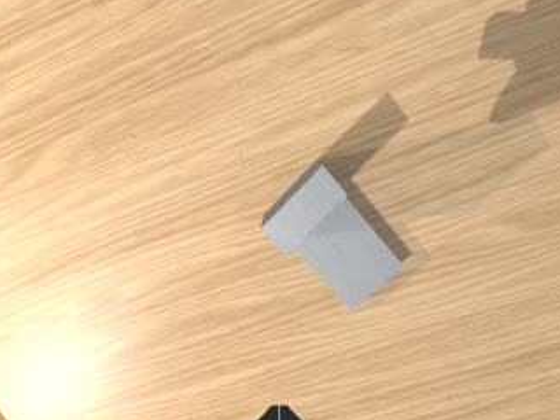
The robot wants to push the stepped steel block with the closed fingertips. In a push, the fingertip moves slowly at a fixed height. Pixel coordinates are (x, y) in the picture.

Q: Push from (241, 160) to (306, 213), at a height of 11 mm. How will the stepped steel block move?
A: It slides along with almost no turn.
